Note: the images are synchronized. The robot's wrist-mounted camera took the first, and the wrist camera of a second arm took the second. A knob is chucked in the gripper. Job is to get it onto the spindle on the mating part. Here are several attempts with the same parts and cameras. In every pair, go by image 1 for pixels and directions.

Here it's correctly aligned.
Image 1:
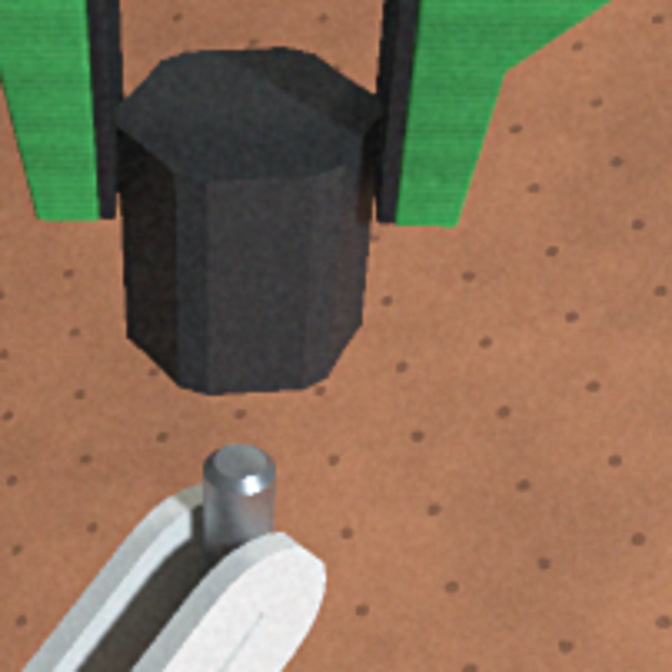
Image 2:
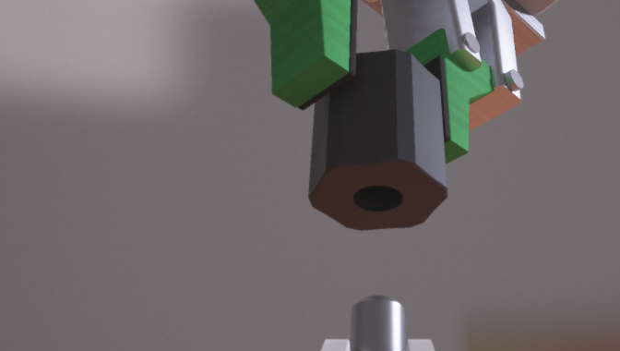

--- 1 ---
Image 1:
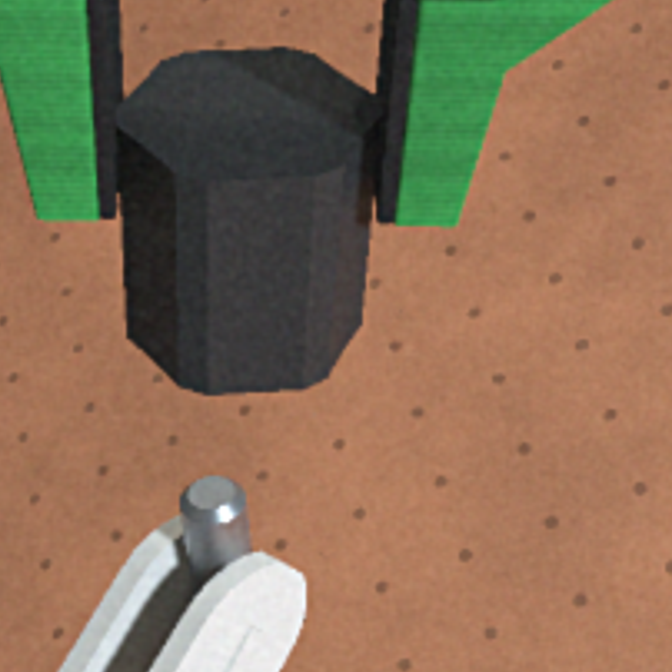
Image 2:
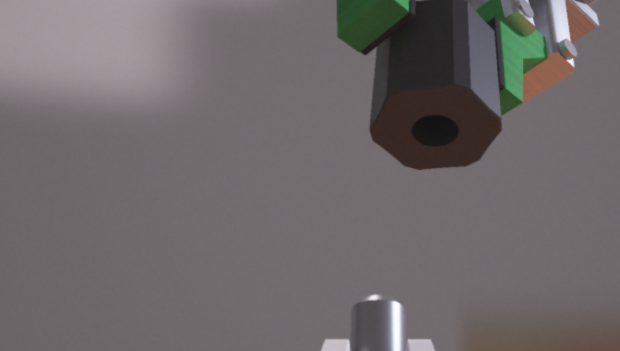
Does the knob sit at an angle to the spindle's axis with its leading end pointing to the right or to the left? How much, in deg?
Left, 5.8°
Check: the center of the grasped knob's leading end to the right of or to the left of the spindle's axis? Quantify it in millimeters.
Right, 5.1 mm
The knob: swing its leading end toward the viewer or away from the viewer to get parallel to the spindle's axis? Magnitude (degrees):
Away, 0.6°
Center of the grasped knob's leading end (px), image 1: (243, 324)

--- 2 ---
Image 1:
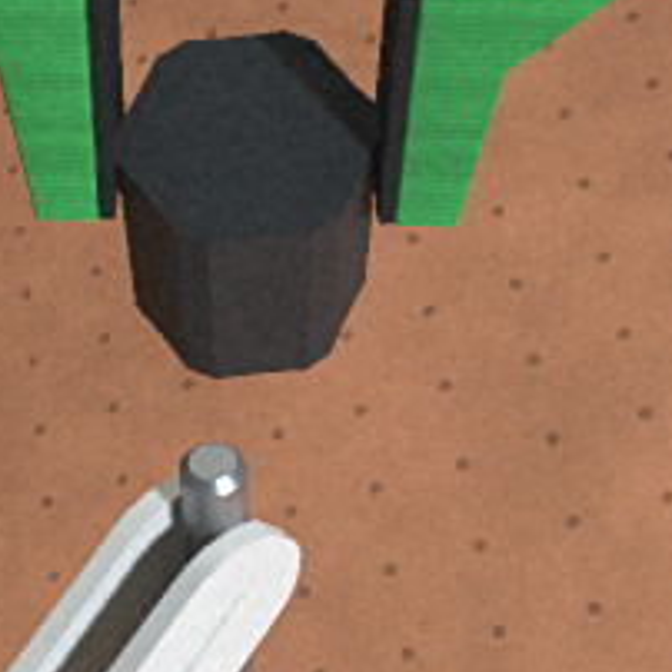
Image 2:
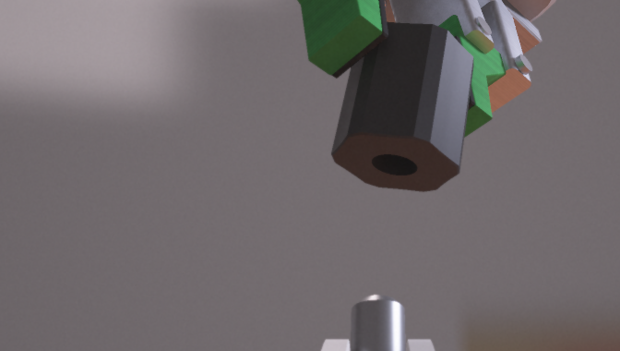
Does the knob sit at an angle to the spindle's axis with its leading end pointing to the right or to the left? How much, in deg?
Left, 0.1°
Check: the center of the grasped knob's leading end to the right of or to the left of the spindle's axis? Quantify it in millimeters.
Right, 4.3 mm
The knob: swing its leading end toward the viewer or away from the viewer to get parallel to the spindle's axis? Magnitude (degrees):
Toward, 13.2°
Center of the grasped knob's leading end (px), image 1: (248, 283)

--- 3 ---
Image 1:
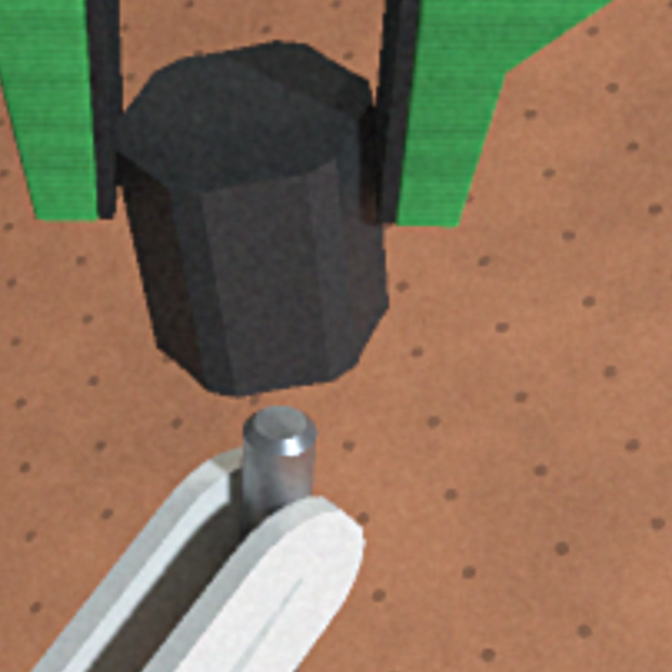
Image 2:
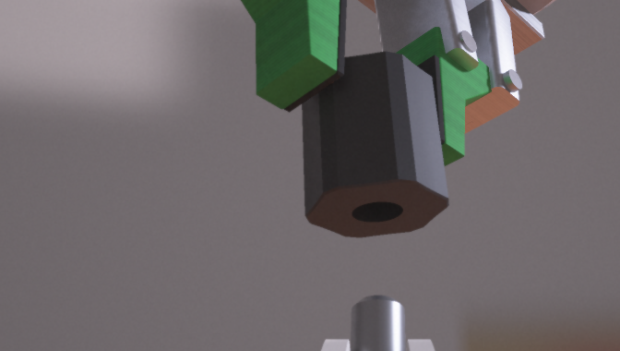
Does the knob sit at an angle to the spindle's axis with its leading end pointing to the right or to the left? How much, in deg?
Right, 8.4°
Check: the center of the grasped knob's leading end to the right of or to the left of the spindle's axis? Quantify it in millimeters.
Left, 1.3 mm
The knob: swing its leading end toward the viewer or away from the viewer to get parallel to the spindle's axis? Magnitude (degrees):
Toward, 2.3°
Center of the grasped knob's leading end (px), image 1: (270, 320)

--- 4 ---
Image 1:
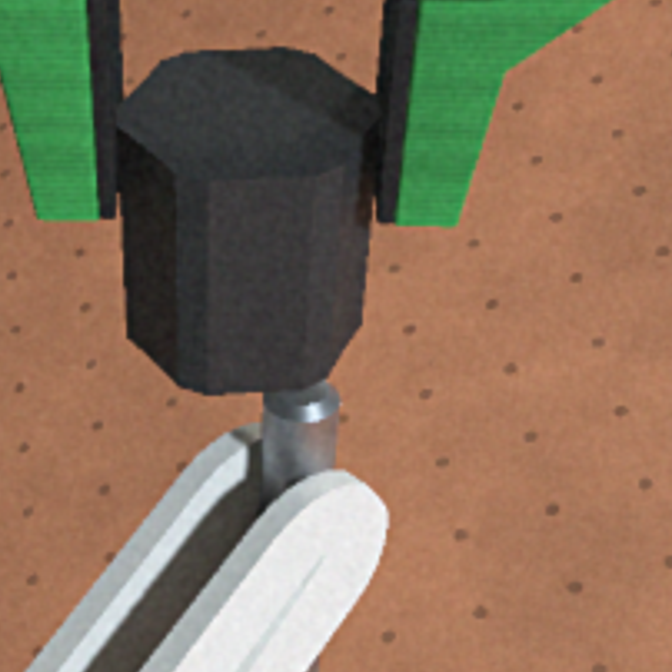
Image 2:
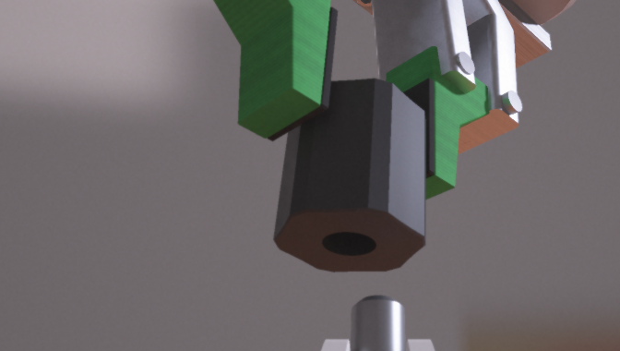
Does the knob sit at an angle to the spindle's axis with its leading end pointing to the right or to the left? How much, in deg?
Left, 0.1°
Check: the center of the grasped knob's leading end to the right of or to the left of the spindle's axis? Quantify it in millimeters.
Left, 5.7 mm
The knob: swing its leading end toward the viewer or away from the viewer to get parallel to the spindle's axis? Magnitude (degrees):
Toward, 3.1°
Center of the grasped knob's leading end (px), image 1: (243, 324)

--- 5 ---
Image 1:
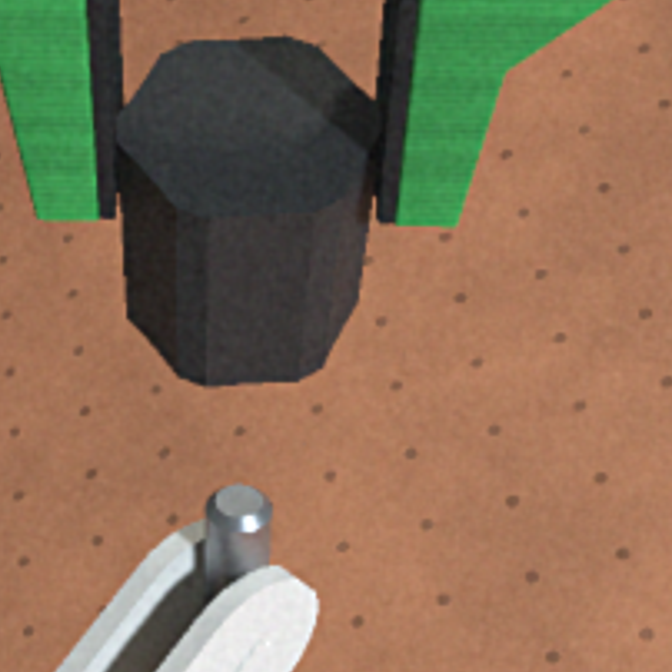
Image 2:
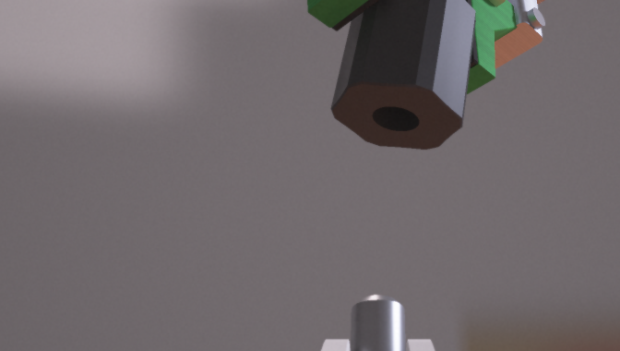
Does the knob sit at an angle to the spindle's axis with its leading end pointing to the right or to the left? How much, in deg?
Left, 0.9°
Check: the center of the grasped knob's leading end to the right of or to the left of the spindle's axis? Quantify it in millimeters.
Left, 0.2 mm
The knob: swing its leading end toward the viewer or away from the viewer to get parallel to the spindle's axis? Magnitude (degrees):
Toward, 12.5°
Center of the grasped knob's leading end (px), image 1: (241, 301)
